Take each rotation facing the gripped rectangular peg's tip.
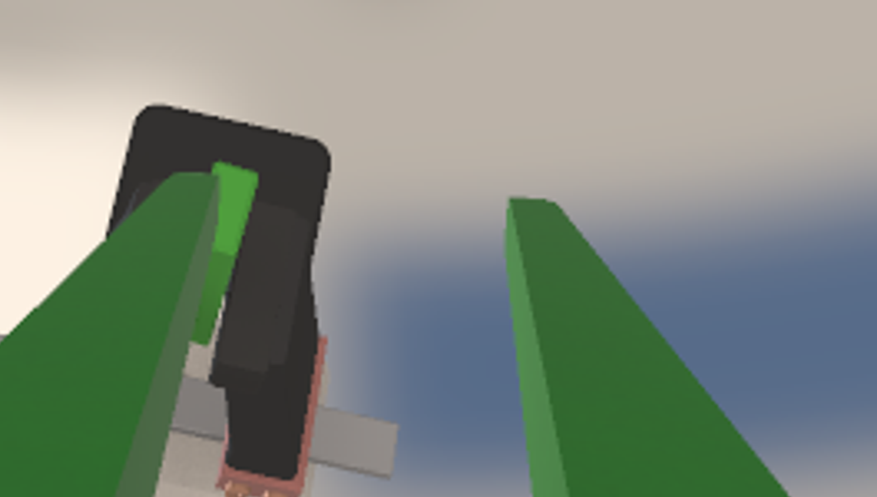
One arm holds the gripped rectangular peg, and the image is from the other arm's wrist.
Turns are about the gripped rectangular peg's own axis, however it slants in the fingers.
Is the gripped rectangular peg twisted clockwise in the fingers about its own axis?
Yes
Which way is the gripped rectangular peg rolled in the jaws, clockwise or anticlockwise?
Clockwise
